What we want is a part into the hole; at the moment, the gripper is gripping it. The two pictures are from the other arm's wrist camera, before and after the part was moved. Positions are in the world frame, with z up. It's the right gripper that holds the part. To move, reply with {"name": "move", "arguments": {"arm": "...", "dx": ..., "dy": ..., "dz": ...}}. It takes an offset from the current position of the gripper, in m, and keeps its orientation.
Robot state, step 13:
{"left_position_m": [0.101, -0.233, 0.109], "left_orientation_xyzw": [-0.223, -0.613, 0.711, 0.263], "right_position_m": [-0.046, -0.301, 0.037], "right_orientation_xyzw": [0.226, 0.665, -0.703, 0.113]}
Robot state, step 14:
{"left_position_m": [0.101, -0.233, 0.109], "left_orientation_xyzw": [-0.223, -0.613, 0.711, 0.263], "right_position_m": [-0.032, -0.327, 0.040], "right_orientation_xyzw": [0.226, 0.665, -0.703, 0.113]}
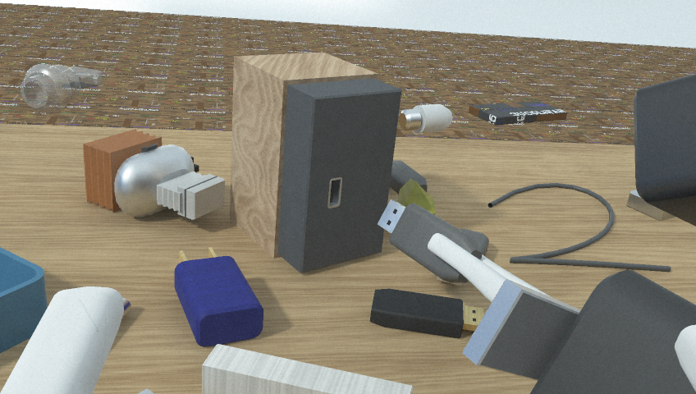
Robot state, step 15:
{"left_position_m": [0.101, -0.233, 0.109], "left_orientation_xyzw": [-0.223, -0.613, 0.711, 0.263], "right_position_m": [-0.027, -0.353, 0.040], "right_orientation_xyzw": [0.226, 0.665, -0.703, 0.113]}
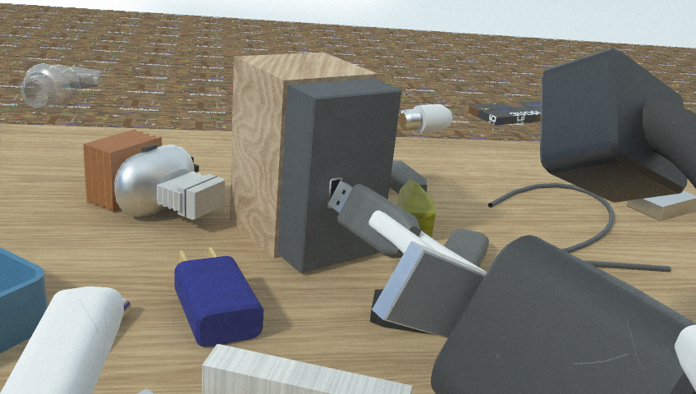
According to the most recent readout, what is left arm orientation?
[-0.223, -0.613, 0.711, 0.263]
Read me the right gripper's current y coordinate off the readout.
-0.353
